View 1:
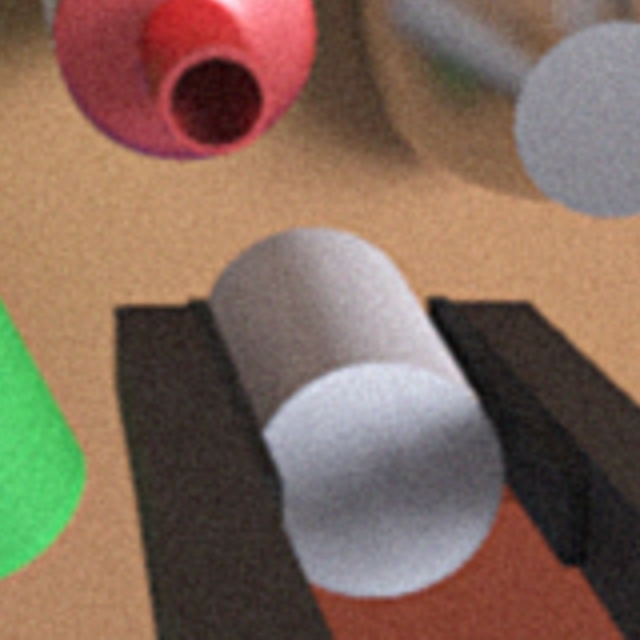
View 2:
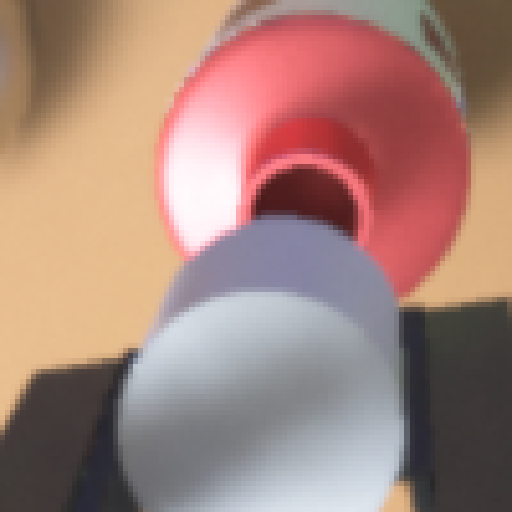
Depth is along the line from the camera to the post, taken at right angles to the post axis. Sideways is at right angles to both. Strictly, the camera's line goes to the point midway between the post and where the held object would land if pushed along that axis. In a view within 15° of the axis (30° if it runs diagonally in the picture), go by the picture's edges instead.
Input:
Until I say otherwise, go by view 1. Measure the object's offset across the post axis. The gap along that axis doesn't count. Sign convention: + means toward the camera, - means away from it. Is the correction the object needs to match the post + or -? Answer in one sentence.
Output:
The correction is +.

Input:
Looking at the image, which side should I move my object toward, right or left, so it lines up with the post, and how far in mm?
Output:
Right, 1 mm

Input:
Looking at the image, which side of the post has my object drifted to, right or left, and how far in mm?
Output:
Left, 1 mm
